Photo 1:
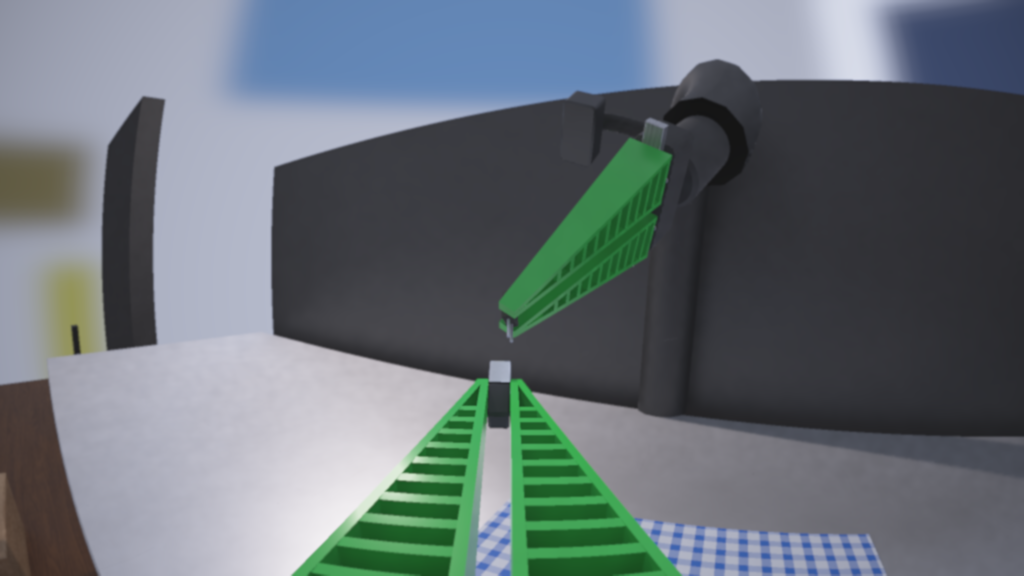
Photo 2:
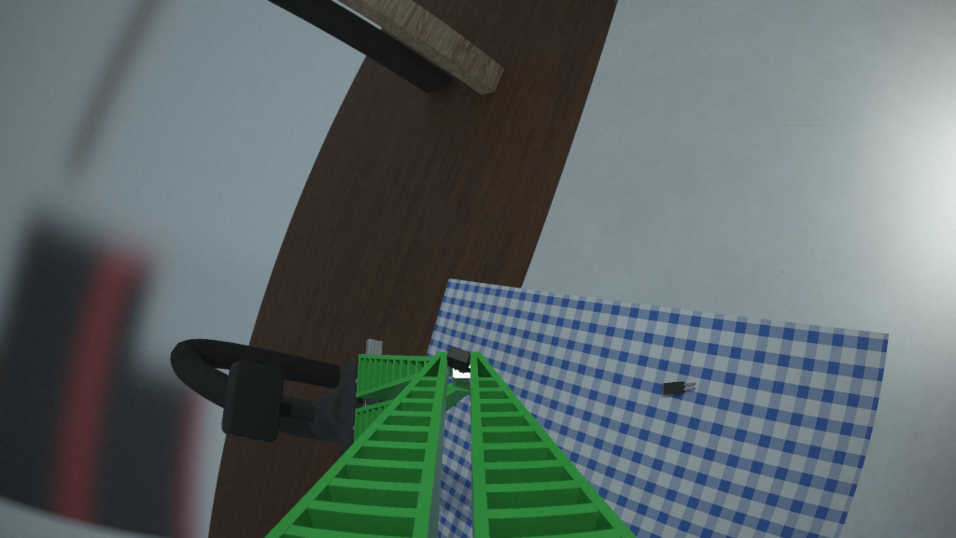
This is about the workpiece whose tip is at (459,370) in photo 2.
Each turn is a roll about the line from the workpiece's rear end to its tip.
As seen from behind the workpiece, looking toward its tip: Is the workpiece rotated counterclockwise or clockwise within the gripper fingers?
clockwise
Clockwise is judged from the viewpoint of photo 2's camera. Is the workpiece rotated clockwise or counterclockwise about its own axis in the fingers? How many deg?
20.3° clockwise
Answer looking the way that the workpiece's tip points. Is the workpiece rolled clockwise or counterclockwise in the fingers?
clockwise
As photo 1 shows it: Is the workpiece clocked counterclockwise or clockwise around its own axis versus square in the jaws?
counterclockwise
